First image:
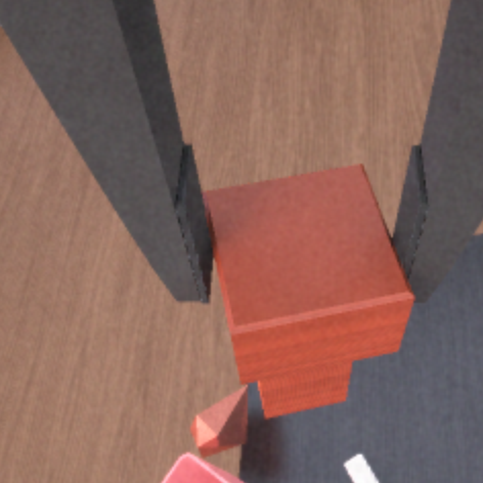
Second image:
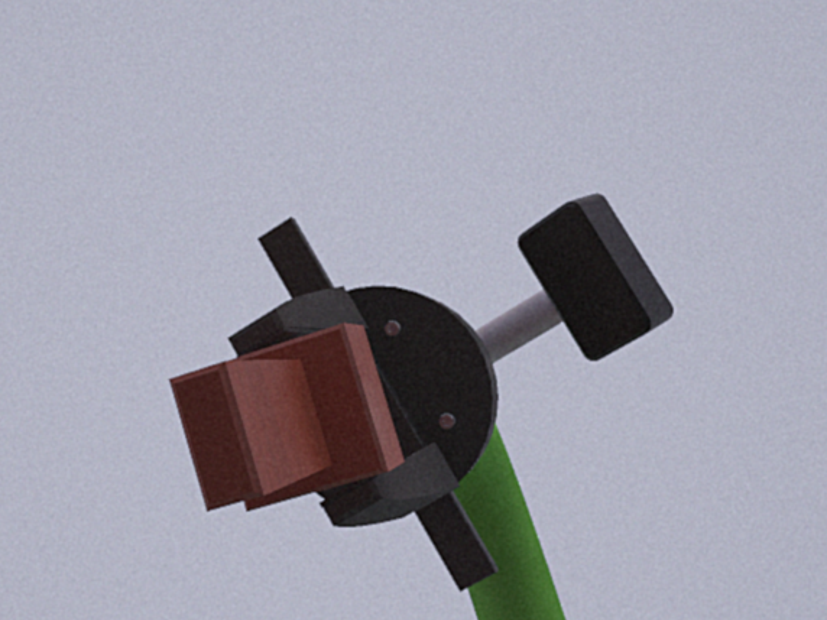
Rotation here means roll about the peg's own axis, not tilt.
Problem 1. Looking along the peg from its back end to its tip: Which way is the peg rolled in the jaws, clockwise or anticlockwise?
anticlockwise
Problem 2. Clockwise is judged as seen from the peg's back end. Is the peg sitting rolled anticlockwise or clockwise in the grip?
anticlockwise
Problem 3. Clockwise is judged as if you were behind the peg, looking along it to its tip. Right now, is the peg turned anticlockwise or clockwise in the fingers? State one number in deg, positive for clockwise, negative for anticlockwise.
-13
